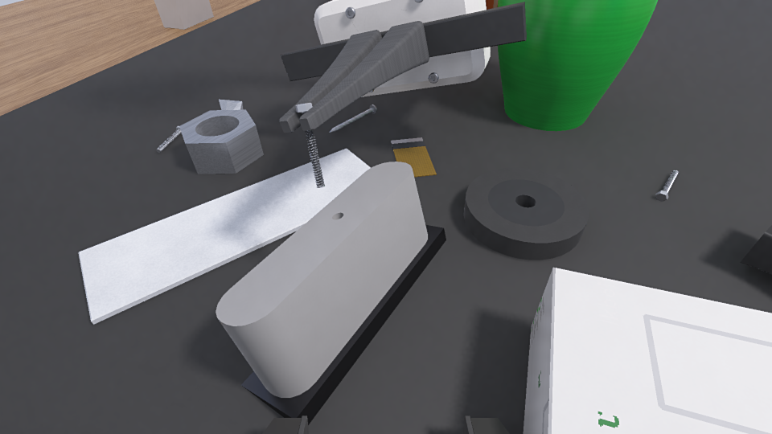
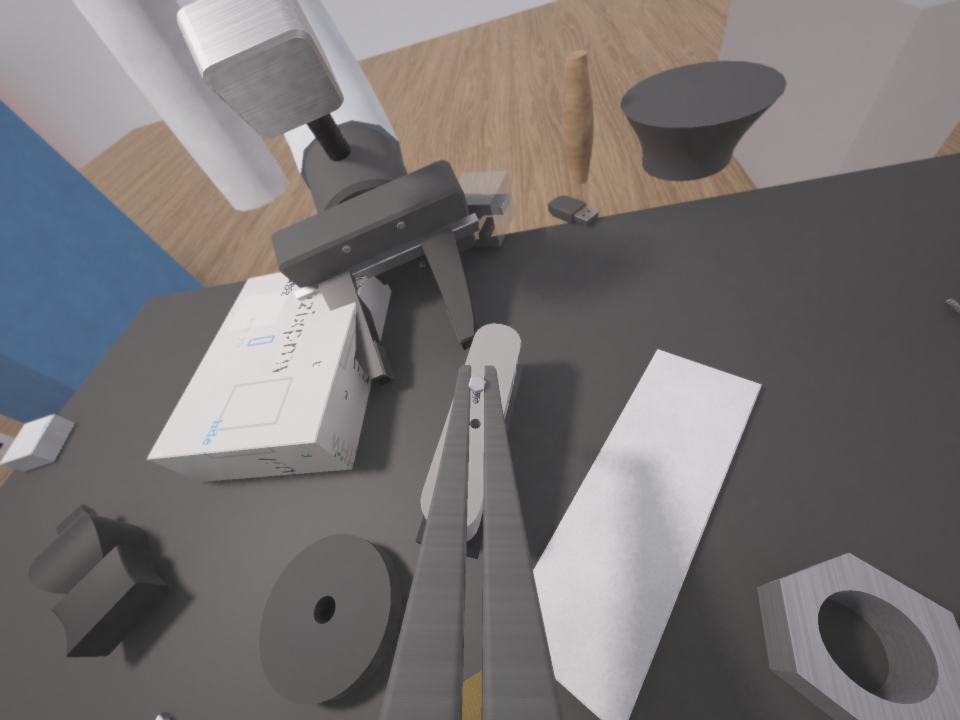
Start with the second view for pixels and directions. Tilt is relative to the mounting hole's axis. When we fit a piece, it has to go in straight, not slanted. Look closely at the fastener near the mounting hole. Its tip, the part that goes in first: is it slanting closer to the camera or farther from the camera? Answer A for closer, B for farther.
B

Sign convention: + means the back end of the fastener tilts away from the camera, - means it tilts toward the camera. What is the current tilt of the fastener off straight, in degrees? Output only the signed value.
-16

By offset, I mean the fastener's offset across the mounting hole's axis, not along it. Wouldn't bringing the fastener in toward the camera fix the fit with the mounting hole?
Yes

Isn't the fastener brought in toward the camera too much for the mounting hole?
No
